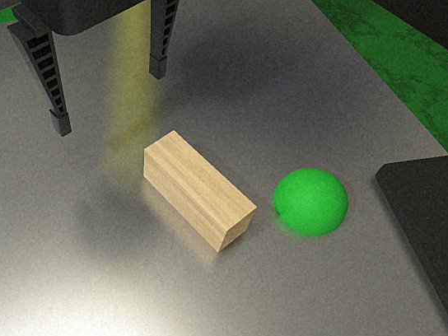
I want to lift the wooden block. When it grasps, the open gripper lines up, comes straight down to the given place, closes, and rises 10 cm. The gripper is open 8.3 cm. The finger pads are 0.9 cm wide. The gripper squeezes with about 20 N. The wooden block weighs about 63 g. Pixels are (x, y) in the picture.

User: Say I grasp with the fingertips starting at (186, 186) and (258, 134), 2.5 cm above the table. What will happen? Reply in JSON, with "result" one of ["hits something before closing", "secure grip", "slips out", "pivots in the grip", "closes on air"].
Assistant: {"result": "hits something before closing"}
